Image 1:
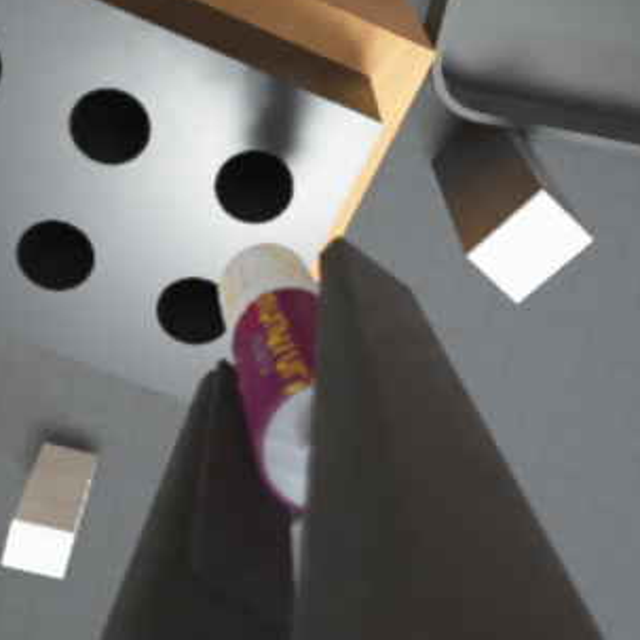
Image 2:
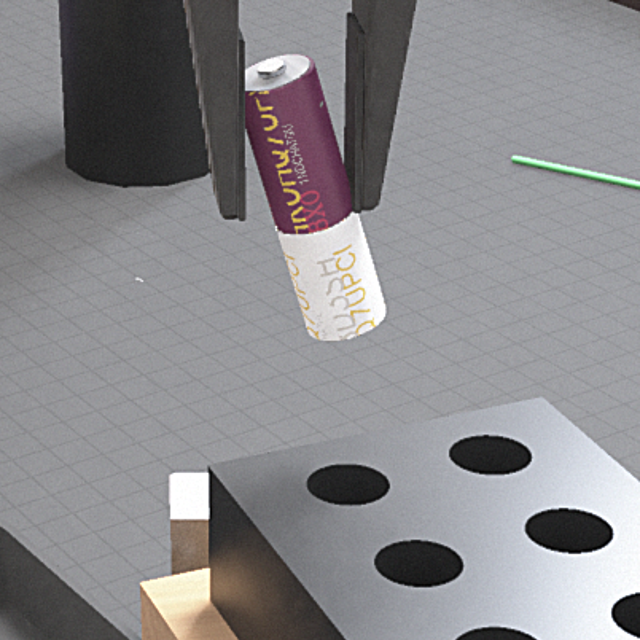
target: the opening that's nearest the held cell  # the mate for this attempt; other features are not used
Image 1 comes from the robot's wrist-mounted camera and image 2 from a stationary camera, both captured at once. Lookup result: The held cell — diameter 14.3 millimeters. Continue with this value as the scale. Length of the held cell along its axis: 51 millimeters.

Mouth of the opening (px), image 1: [254, 187]
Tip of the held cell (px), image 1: [265, 287]
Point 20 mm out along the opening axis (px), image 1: [248, 237]
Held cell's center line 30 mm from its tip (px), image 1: [296, 364]
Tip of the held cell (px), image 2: [346, 320]
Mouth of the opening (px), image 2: [348, 484]
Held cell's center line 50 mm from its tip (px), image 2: [272, 72]
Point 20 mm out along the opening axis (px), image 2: [350, 388]
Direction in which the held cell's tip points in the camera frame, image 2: [0.33, 0.83, 0.46]
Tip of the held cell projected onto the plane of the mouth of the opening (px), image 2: [343, 473]
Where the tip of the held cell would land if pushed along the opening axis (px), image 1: [271, 199]

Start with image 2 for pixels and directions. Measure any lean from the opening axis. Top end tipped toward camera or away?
toward

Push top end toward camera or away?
away

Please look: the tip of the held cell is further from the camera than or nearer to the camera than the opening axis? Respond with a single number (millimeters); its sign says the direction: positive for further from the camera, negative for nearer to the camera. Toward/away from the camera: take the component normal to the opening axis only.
3.9

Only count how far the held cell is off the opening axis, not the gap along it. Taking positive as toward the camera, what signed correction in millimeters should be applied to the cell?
+3.9 mm

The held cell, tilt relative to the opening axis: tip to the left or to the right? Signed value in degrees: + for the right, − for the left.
15.2

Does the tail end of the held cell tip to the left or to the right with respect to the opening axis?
Left
